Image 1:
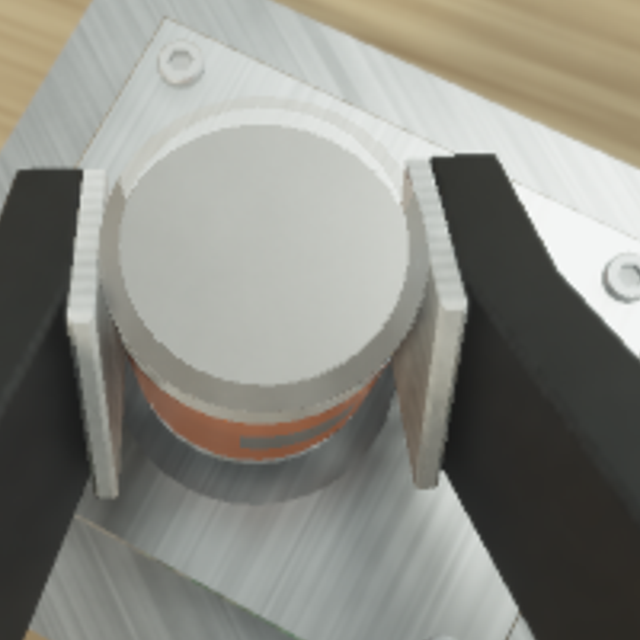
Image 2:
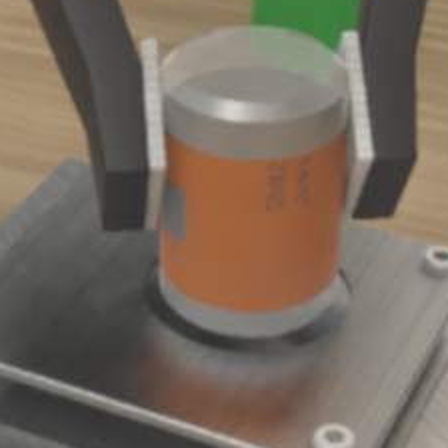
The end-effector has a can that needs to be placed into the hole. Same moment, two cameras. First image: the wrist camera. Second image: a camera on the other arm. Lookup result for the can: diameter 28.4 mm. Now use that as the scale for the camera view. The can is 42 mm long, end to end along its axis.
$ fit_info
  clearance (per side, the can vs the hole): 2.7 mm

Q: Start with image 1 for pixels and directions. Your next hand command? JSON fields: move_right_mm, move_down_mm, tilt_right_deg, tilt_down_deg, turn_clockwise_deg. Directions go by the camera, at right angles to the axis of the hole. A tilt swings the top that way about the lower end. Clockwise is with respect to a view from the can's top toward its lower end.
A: {"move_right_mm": 0.0, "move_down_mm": 1.8, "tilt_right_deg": -1, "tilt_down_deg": -1, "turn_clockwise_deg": 0}
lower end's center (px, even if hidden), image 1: (253, 347)
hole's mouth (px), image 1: (254, 362)
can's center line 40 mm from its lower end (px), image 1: (262, 249)
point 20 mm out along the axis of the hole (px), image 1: (253, 321)
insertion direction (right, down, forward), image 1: [0.05, 0.23, 0.97]
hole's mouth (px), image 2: (247, 287)
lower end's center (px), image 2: (248, 291)
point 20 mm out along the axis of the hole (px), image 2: (253, 184)
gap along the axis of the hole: 0.5 mm
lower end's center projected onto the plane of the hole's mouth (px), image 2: (248, 294)
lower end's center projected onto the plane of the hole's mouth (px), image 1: (253, 347)
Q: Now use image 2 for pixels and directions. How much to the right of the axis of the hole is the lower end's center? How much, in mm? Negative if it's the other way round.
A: +0.3
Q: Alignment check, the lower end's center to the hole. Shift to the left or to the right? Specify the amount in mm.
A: left, 0.3 mm
